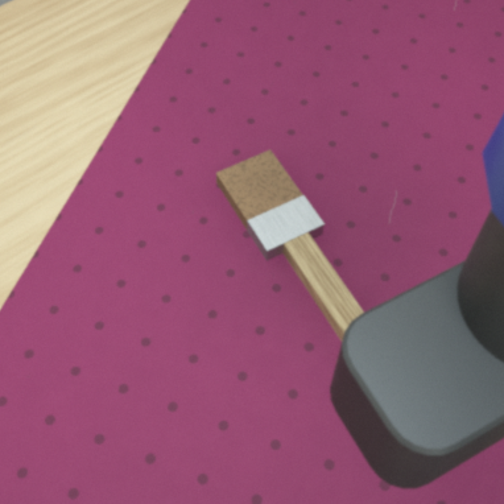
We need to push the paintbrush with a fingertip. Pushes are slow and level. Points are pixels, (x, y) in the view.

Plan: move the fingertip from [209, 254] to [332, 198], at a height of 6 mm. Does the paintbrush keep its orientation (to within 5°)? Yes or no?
No
